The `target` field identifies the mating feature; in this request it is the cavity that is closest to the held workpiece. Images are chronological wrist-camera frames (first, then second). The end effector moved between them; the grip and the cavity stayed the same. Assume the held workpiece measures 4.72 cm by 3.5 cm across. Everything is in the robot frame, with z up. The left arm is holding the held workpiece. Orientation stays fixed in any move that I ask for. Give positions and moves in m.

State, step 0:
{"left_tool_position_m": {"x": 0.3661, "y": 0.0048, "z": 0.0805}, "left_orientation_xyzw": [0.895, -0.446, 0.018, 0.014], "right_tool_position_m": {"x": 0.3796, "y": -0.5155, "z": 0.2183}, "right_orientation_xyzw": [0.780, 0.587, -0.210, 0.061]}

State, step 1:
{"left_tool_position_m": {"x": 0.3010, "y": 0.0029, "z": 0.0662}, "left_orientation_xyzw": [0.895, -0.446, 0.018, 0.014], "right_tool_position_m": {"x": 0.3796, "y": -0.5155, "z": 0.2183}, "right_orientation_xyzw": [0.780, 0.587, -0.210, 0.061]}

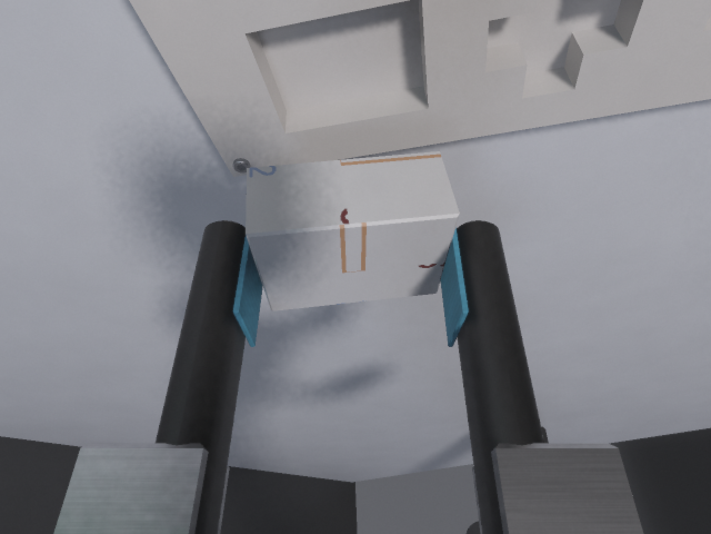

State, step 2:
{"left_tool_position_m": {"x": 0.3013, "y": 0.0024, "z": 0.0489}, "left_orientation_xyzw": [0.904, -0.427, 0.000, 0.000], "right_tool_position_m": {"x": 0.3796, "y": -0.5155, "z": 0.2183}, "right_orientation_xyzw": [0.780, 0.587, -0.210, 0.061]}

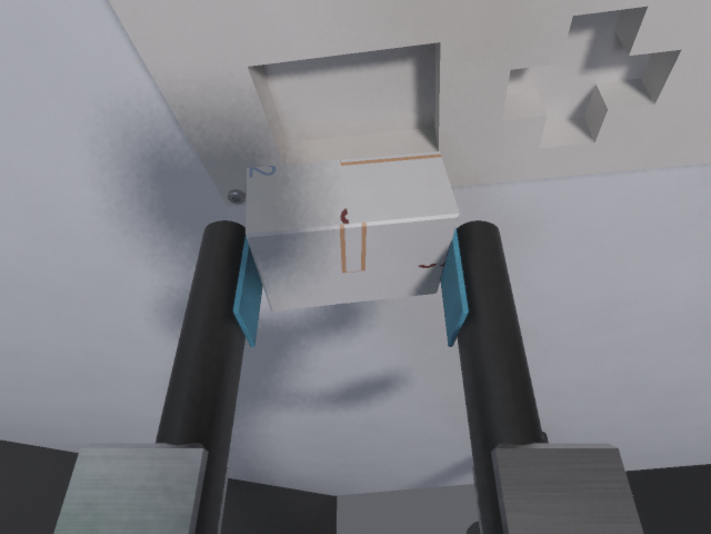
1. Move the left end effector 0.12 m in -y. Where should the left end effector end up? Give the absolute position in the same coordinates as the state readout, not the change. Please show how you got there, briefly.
Now at {"x": 0.3013, "y": 0.0024, "z": 0.0489}
Move by {"x": 0.0000, "y": -0.1200, "z": 0.0000}
x: 0.3013 + 0.0000 = 0.3013
y: 0.0024 - 0.1200 = -0.1176
z: 0.0489 + 0.0000 = 0.0489
Answer: {"x": 0.3013, "y": -0.1176, "z": 0.0489}
